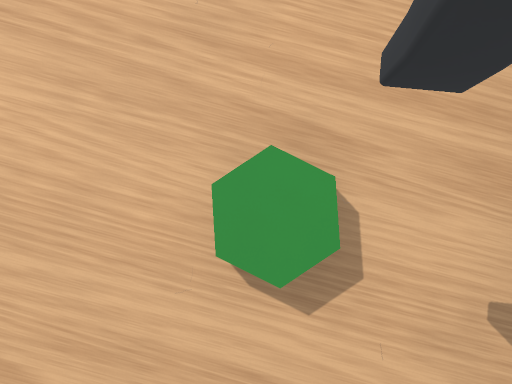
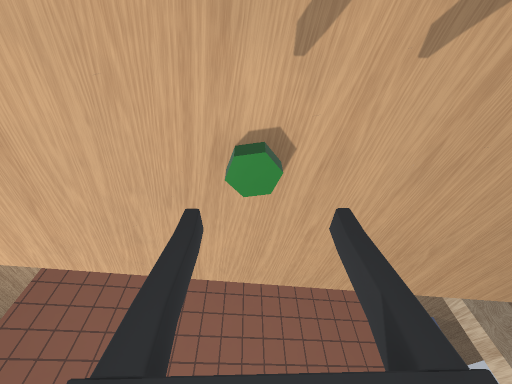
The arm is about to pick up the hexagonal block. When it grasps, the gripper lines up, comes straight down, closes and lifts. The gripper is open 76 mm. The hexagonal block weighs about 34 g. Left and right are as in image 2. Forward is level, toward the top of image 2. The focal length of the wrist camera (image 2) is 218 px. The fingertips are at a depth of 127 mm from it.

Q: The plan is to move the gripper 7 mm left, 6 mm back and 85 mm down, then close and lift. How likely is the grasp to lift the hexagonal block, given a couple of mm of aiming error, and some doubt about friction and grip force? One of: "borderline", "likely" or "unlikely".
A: borderline

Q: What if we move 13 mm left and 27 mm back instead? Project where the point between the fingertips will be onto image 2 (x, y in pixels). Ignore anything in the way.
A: [246, 248]

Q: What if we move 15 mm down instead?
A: [266, 202]

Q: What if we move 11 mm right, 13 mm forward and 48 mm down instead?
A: [278, 156]

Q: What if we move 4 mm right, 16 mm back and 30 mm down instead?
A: [270, 204]
